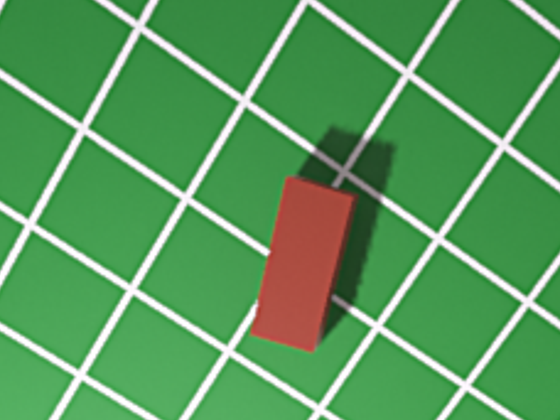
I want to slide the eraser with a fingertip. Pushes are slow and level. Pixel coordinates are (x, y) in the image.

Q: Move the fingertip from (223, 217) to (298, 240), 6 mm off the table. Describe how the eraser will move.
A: It slides, and turns clockwise by about 30° (seen from above).
